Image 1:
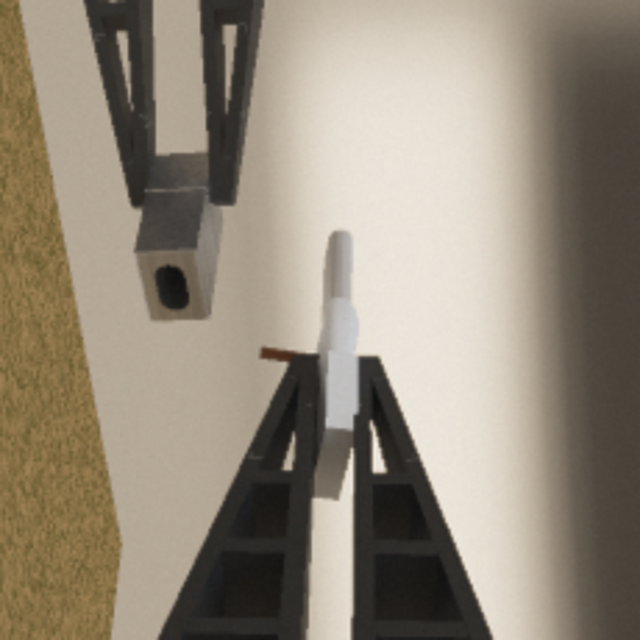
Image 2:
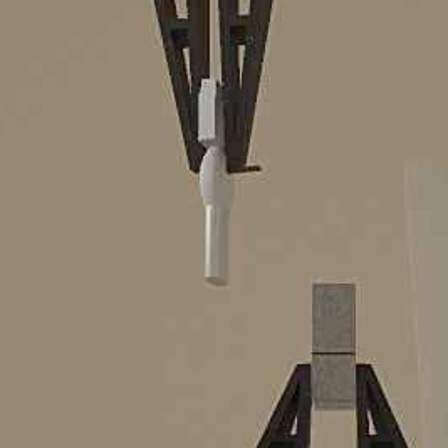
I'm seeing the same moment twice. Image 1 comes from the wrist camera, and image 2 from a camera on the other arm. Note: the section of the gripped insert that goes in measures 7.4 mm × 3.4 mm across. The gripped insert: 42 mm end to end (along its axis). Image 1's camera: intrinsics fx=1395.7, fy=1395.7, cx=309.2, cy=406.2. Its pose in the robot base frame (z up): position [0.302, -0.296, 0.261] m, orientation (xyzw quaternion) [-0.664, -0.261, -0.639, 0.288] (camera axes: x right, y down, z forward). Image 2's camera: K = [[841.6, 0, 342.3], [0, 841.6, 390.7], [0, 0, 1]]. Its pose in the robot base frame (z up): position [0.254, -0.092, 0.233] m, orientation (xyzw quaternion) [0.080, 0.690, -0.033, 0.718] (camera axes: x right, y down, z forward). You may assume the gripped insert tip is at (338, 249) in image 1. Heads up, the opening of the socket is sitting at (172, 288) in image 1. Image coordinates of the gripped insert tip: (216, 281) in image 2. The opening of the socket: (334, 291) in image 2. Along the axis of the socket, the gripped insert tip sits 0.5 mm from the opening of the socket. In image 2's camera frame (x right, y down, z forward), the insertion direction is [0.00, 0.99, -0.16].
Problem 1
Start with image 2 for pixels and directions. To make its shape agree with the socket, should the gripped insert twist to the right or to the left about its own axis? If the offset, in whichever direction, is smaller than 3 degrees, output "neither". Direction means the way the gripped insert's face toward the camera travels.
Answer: right
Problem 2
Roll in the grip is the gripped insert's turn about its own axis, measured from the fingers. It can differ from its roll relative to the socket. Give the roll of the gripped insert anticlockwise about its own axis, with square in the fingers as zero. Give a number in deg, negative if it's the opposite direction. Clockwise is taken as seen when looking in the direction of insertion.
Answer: -9.7
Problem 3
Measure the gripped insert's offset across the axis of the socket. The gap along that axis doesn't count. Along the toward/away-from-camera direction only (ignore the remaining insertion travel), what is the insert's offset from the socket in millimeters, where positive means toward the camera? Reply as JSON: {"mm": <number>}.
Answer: {"mm": 4}
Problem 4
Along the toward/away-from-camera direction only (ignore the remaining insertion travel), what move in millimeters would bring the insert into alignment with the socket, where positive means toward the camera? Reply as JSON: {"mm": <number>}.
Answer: {"mm": -4}
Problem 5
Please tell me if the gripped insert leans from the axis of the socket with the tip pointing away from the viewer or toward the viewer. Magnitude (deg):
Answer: away, 1.1 degrees
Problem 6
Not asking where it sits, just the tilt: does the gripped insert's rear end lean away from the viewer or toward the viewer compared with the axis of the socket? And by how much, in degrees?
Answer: toward, 1.1 degrees
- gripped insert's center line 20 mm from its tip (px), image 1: (335, 344)
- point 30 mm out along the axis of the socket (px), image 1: (146, 438)
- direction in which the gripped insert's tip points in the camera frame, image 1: [0.03, -0.68, 0.73]
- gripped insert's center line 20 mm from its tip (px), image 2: (217, 189)
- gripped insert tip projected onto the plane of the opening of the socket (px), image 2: (216, 283)
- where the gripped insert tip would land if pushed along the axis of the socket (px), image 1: (338, 247)
